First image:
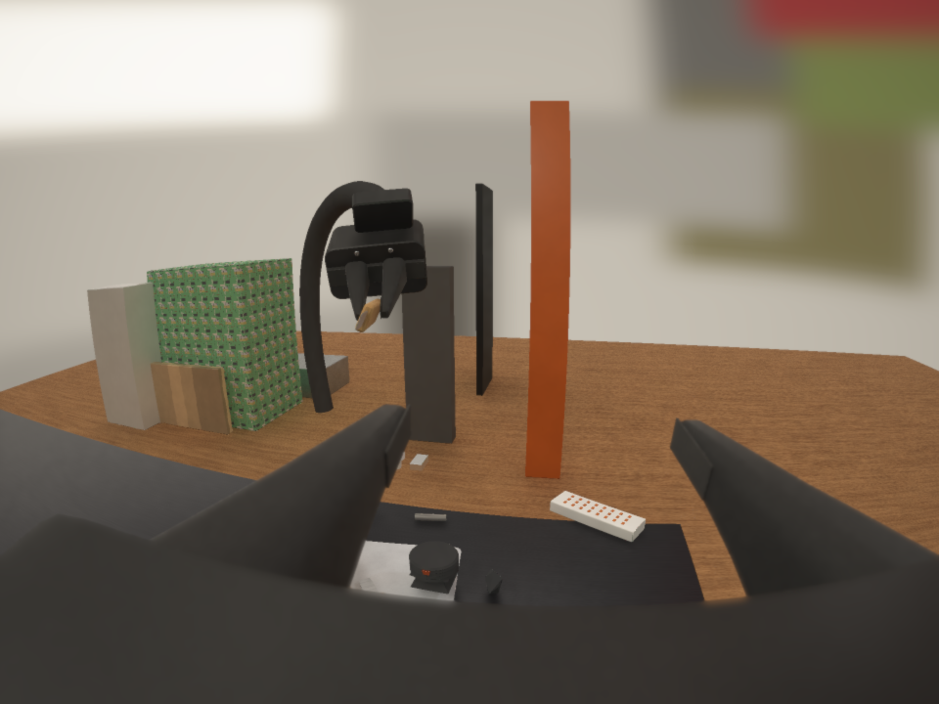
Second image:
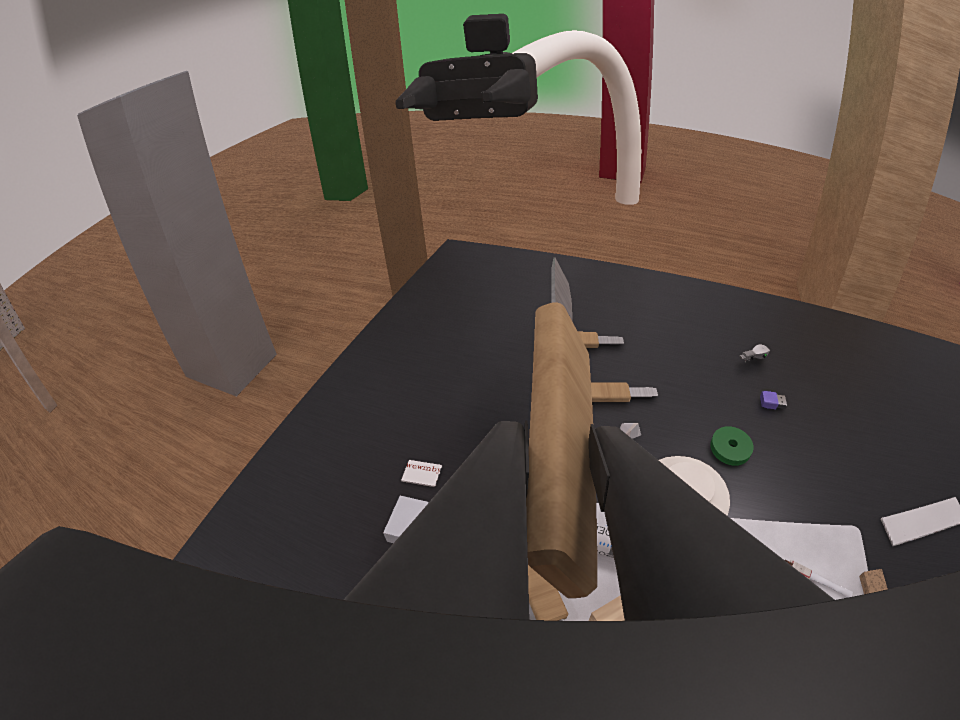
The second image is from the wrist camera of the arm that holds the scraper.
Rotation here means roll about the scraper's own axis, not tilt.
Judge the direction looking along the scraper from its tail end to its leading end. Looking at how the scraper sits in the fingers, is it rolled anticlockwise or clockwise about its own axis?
Anticlockwise
